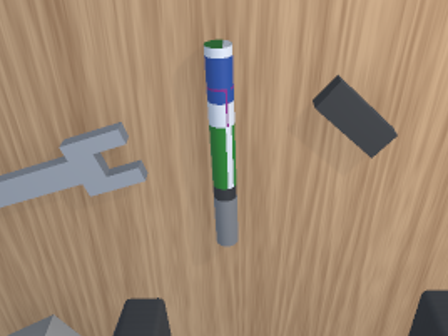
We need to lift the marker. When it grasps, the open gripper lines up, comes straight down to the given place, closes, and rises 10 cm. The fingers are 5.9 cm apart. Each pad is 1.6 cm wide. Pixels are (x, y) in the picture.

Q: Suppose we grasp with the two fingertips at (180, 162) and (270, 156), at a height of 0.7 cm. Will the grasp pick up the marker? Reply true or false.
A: true
